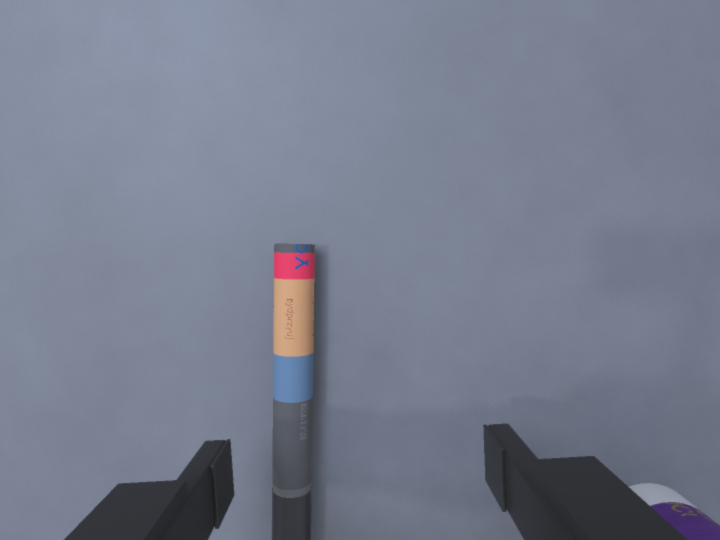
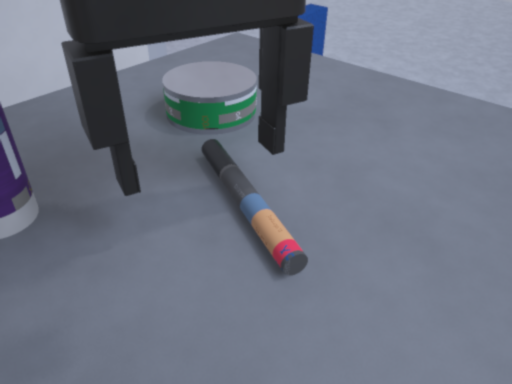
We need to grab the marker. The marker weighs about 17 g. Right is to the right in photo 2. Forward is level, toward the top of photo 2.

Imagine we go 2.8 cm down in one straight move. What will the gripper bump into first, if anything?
Nothing
